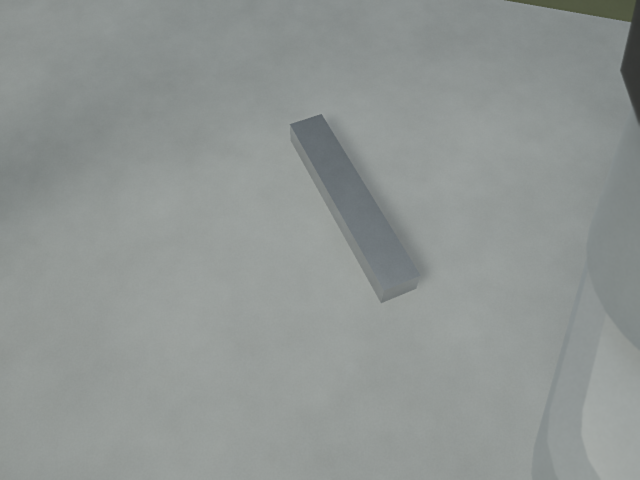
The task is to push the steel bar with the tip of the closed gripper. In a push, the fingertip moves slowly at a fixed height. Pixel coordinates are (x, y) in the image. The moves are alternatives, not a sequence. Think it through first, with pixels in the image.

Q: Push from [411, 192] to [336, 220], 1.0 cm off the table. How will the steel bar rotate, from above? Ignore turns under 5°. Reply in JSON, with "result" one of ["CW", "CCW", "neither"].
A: Center of mass: [348, 201]
Looking along the push, its line passes 1.1 cm left of the center of mass.
Pushing on the left turns it clockwise.
Answer: {"result": "CW"}

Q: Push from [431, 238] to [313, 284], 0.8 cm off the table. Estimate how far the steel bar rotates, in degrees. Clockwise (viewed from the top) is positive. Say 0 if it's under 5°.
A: Center of mass: [348, 201]
Looking along the push, its line passes 4.7 cm left of the center of mass.
Pushing on the left turns it clockwise.
Answer: 44
